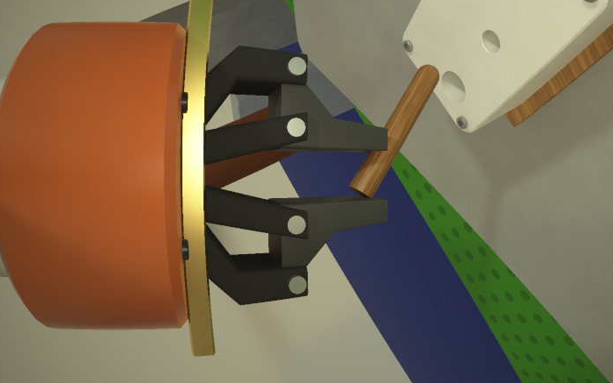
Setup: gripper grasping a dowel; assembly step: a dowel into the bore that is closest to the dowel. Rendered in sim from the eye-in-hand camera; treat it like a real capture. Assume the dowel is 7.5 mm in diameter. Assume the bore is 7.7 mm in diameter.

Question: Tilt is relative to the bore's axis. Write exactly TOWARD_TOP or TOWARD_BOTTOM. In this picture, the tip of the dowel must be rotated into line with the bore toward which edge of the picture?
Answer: TOWARD_BOTTOM
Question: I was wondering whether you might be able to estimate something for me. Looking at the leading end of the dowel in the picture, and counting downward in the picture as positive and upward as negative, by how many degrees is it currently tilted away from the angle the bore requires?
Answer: -31.7°
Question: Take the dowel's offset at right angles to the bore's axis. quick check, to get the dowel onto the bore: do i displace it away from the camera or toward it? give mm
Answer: toward the camera, 9.8 mm
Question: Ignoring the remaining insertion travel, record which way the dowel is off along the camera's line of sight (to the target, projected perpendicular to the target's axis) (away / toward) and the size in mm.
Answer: Away, 9.8 mm
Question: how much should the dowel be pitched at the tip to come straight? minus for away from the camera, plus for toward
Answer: -1.8°
